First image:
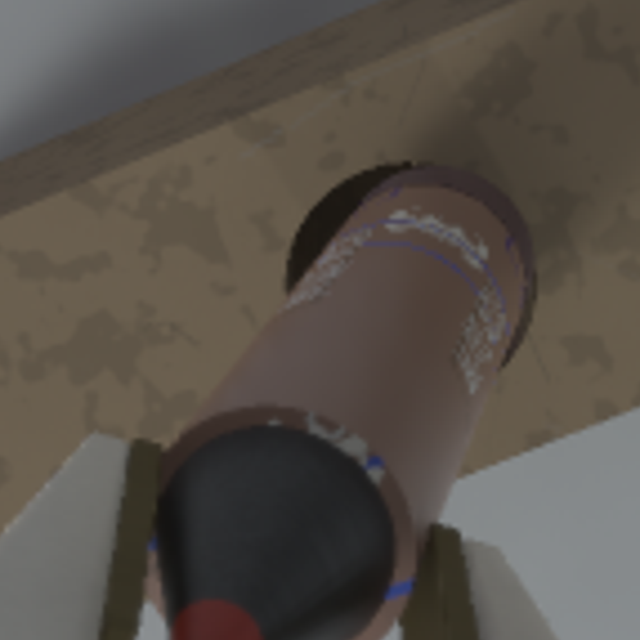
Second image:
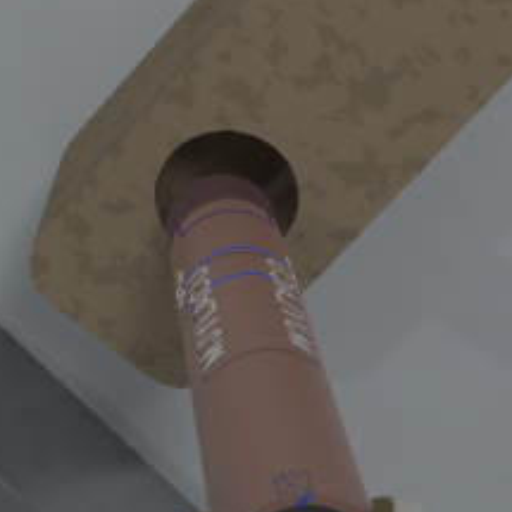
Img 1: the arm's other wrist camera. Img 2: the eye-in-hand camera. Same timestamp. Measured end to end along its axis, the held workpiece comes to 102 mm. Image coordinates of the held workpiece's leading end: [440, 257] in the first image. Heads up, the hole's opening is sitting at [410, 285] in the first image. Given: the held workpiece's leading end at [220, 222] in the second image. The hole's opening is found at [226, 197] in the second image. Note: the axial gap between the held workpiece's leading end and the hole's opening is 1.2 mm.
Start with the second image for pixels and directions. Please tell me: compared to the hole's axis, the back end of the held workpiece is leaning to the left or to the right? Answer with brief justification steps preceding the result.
Leading end at [220, 222]
50 mm back along its center line: [262, 401]
If it were straight, that would be at [207, 415]
The difference has a component of 54.8 px to the right
At about 8.17 px/mm, that's 54.8 / 8.17 = 6.7 mm
Its back end leans asin(6.7 / 50) = 8° that way, so its leading end points to the left
Final answer: Right

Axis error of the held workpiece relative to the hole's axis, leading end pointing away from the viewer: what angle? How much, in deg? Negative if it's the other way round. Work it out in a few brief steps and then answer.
If it were straight, the held workpiece would be seen about 28° from end-on
It's seen about 26° from end-on
Its back end leans 28 - 26 = 2° toward the viewer, so its leading end points away from the viewer
Final answer: 2

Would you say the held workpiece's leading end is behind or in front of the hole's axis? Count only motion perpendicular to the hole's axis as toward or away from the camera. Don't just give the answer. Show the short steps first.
The second image: leading end at [220, 222], hole at [226, 197]
The first image: leading end at [440, 257], hole at [410, 285]
Let g be the gap along the axis, d the offset away from the second image's camera, and s the offset to the right in the second image
s ≈ -0.8 mm
In the second image it looks 4.0 mm out along the axis: 0.45 g + 0.89 d = 4.0
In the first image it looks -2.5 mm out along the axis: 0.26 g - 0.83 d - 0.5 s = -2.5
Solving: g = 1.2 mm, d = 3.9 mm
Final answer: Behind
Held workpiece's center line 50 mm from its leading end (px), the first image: [352, 408]
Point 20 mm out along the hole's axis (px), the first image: [411, 347]
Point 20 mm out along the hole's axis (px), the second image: [222, 260]
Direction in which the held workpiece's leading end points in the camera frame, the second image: [-0.10, -0.22, 0.97]
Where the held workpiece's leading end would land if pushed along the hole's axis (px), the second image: [220, 218]
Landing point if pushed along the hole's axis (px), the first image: [439, 254]

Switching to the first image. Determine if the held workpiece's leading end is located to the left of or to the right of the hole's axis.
Right

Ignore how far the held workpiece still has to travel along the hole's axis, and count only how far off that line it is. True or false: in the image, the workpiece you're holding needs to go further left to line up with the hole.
True
